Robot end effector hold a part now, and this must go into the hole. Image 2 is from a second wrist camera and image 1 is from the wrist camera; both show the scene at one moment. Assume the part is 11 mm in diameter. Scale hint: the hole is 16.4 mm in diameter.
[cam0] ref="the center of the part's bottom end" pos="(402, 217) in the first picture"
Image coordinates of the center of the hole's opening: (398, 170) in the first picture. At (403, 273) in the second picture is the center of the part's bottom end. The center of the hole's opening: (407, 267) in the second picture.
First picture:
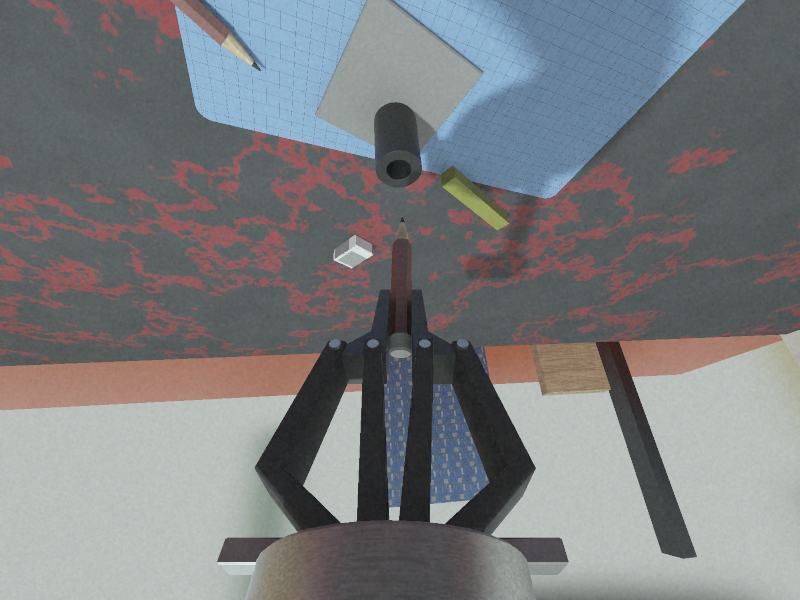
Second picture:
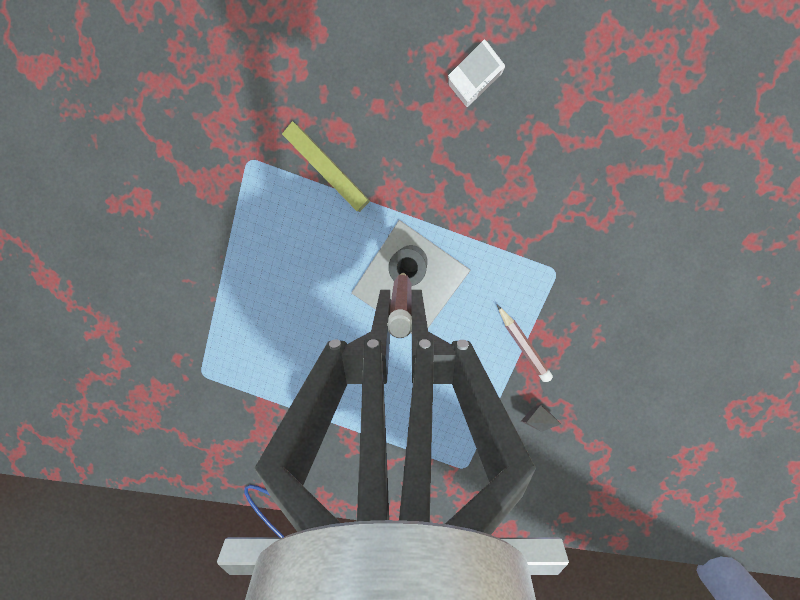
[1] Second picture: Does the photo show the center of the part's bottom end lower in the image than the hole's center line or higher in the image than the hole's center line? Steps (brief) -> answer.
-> Leading end at (403, 273), hole at (407, 267)
Gap along the axis ≈ 38.6 mm
Pushed straight in, it lands at (407, 266)
Its miss has a component of 1.5 px toward the top of the picture
Scale that way ≈ 1.26 px/mm
Offset = 1.5 / 1.26 = 1.2 mm
Answer: higher
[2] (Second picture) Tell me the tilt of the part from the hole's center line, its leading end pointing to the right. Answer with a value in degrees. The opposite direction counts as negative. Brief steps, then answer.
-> Leading end at (403, 273)
50 mm back along its center line: (401, 297)
If it were straight, that would be at (395, 285)
The difference has a component of 6.4 px to the right
At about 1.83 px/mm, that's 6.4 / 1.83 = 3.5 mm
Its rear end leans asin(3.5 / 50) = 4° that way, so its leading end points to the left
Answer: -4
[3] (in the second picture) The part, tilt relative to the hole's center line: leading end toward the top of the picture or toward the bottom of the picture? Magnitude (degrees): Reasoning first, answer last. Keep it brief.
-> Leading end at (403, 273)
50 mm back along its center line: (401, 297)
If it were straight, that would be at (395, 285)
The difference has a component of 11.3 px toward the bottom of the picture
At about 1.81 px/mm, that's 11.3 / 1.81 = 6.2 mm
Its rear end leans asin(6.2 / 50) = 7° that way, so its leading end points toward the top of the picture
Answer: up, 7°
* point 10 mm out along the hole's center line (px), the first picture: (399, 181)
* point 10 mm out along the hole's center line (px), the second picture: (406, 269)
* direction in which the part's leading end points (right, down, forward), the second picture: [0.00, -0.35, 0.94]
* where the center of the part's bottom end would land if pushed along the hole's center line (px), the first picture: (398, 172)
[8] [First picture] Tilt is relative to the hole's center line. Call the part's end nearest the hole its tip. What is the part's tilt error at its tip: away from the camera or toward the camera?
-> The tip is off by 7° away from the camera.
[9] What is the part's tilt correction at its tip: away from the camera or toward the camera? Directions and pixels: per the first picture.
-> The tip needs 7° toward the camera.
